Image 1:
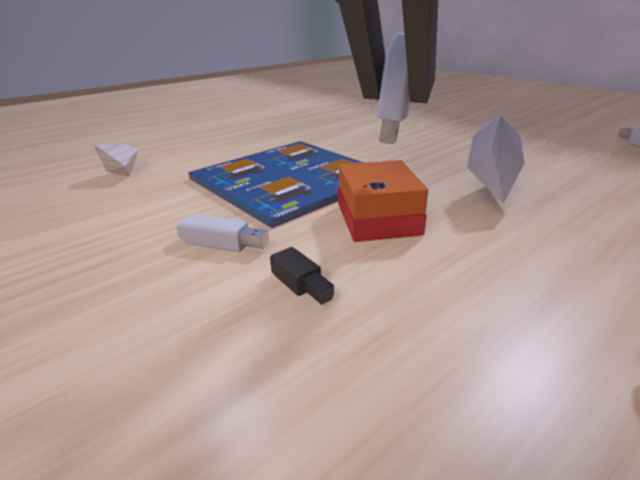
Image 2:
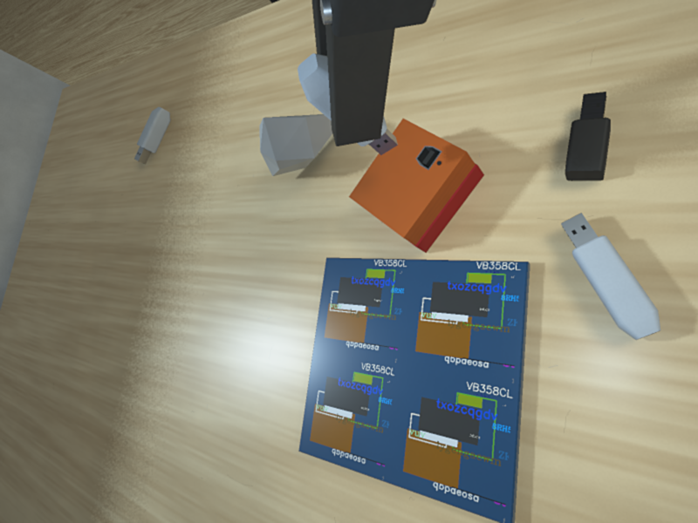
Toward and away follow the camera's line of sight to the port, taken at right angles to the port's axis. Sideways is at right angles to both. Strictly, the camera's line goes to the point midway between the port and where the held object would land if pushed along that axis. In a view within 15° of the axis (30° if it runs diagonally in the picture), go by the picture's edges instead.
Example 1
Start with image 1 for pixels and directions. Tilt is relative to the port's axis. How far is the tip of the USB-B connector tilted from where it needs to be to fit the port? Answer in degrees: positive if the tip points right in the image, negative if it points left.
-6.2°

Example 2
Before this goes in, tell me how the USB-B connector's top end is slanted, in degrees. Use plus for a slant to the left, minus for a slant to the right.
-6.2°

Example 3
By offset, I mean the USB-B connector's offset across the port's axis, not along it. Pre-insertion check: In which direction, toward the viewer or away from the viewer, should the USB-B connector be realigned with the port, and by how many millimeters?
Toward the viewer, 8 mm

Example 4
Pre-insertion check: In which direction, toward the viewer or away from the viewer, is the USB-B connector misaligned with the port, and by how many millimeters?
Away from the viewer, 8 mm

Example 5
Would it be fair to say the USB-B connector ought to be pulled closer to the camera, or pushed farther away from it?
pulled

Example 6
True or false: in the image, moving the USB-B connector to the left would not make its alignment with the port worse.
True
